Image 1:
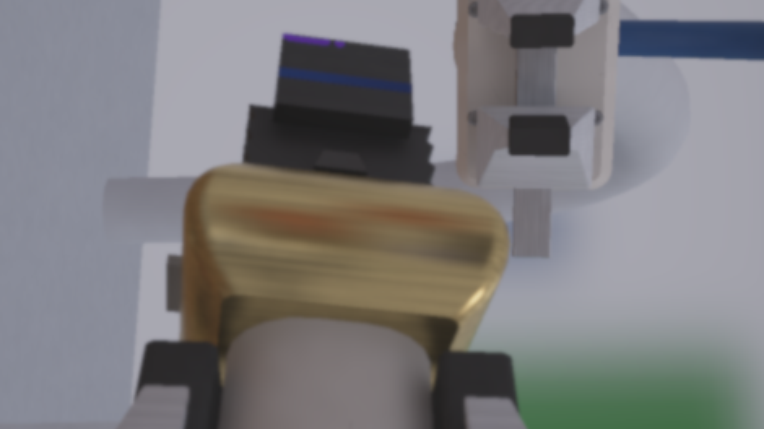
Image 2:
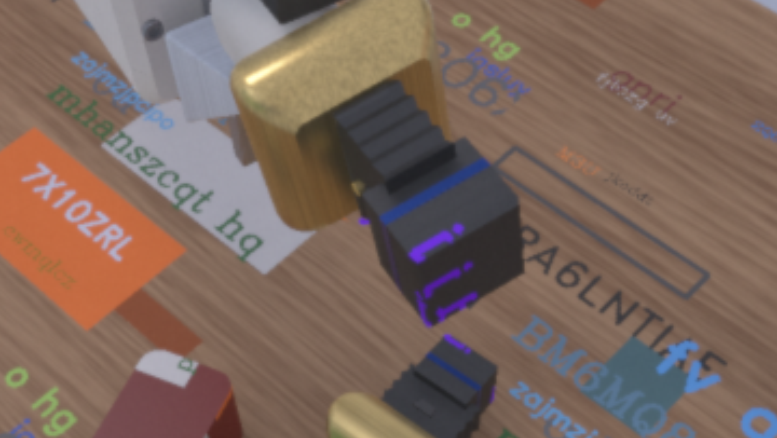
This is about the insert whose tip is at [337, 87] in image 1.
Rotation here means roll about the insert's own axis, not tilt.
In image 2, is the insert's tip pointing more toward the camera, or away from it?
Toward

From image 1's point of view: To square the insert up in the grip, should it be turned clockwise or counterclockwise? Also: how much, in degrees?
Counterclockwise, 7 degrees

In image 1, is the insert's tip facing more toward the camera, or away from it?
Away

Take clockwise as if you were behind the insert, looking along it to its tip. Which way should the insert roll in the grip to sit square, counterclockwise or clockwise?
Counterclockwise

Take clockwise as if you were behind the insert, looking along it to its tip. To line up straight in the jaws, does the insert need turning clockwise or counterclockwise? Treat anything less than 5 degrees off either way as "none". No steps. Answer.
Counterclockwise
